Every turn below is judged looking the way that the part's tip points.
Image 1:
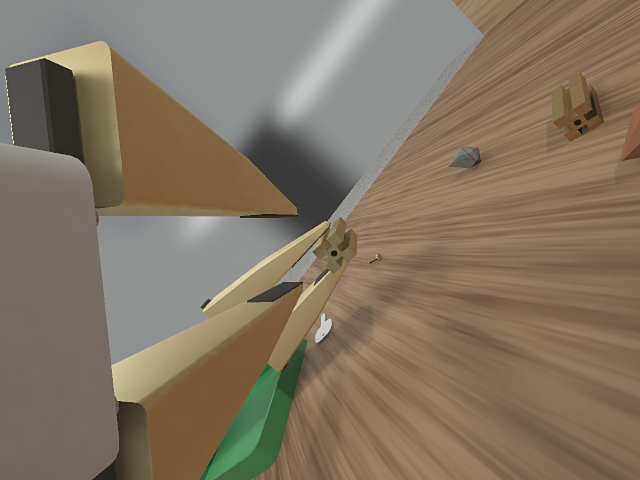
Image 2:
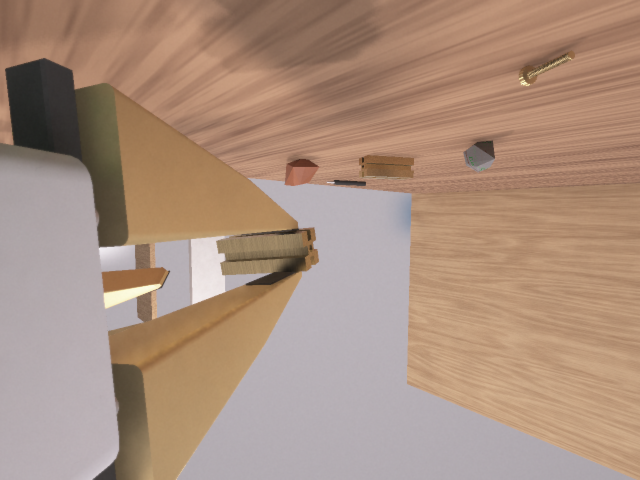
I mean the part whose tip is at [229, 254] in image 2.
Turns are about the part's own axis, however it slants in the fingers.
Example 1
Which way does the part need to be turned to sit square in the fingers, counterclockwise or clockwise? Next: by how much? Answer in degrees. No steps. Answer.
7 deg clockwise
